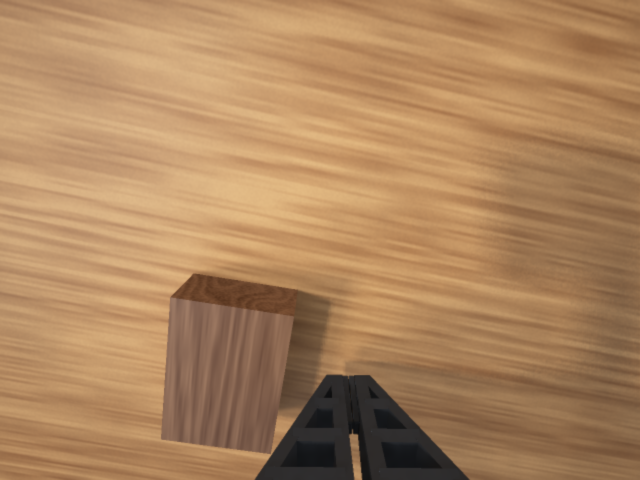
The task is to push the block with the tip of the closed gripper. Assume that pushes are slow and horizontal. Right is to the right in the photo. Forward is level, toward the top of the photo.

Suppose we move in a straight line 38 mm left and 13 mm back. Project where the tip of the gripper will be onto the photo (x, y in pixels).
[223, 417]

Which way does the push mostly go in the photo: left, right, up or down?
left

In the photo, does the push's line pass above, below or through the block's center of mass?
Below it

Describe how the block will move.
It slides, and turns clockwise by about 45° (seen from above).

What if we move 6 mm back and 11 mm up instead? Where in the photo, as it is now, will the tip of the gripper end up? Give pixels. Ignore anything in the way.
[350, 427]

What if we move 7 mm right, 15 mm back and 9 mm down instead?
[365, 403]
